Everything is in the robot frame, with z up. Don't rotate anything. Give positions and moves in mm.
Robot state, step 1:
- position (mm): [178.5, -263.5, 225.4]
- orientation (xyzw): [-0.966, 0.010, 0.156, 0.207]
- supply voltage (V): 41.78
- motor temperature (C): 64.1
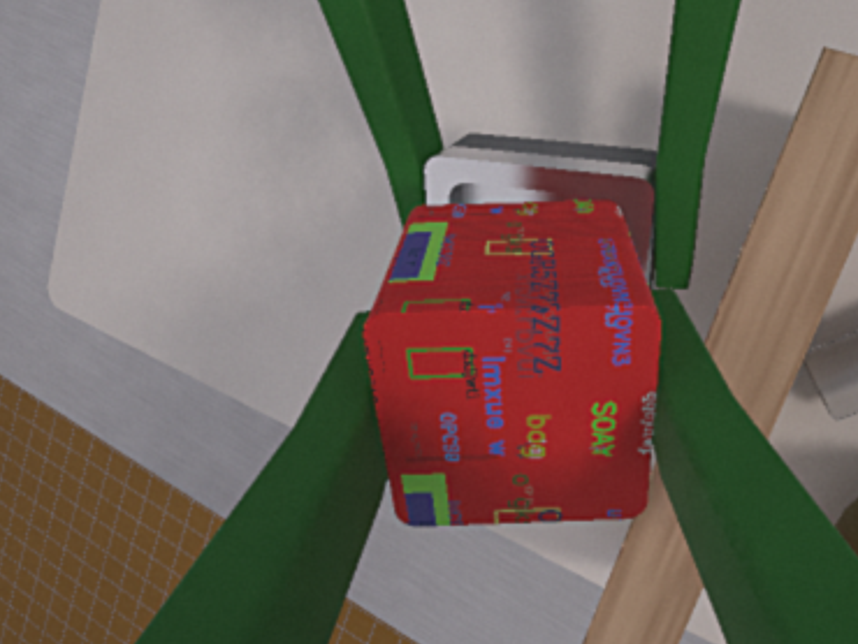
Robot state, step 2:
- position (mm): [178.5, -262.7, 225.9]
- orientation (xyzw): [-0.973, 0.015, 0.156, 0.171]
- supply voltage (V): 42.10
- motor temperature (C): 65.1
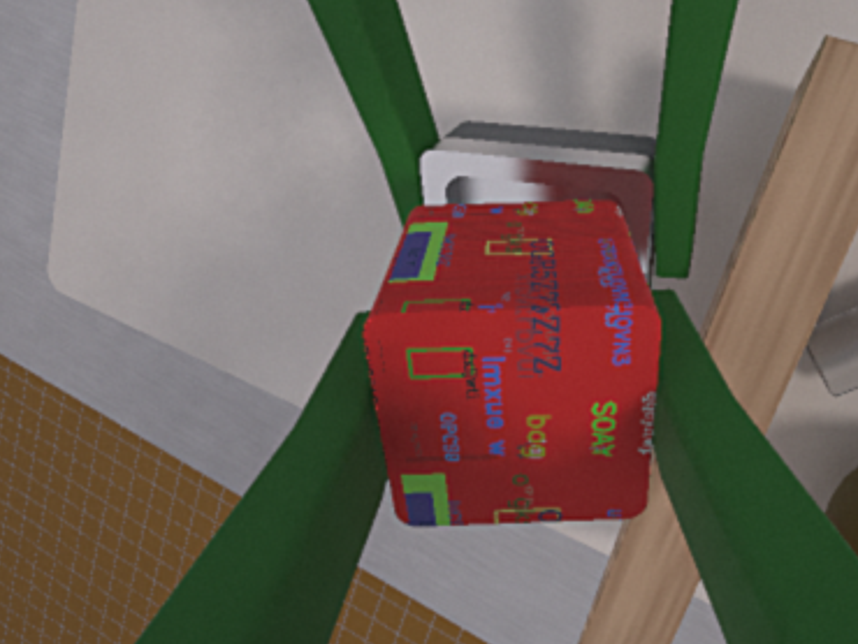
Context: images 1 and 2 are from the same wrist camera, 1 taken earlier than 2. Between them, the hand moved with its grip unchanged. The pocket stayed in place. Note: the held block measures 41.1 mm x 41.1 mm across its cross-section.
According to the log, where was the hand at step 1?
[178.5, -263.5, 225.4]
